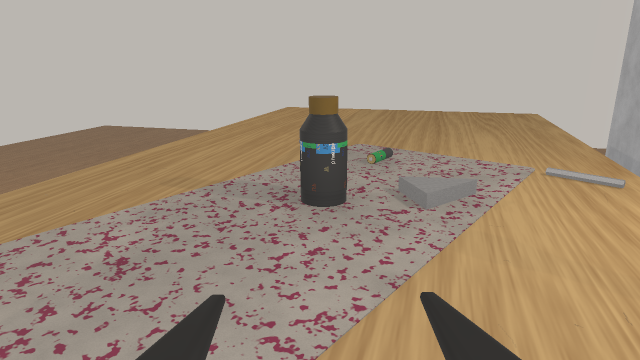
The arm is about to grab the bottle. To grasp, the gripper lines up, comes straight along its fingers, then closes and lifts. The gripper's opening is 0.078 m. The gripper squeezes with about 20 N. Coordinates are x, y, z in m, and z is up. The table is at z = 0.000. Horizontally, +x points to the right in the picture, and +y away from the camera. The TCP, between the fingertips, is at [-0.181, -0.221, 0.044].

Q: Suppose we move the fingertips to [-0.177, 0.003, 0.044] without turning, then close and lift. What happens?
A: The fingers miss it, and close on air.

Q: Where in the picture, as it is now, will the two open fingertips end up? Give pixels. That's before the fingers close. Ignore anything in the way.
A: [282, 164] and [368, 163]

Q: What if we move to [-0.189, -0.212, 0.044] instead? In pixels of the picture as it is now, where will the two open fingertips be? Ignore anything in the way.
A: [211, 288] and [397, 285]

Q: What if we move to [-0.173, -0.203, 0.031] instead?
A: [253, 303] and [427, 301]

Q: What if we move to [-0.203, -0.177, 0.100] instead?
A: [189, 139] and [358, 138]

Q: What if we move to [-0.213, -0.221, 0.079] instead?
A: [135, 218] and [342, 216]

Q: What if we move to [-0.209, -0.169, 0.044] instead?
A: [191, 244] and [342, 243]

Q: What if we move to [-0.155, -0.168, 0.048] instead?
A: [296, 235] and [446, 233]

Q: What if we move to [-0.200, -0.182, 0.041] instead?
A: [203, 261] and [362, 259]

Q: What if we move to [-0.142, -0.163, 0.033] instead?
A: [321, 258] and [466, 256]
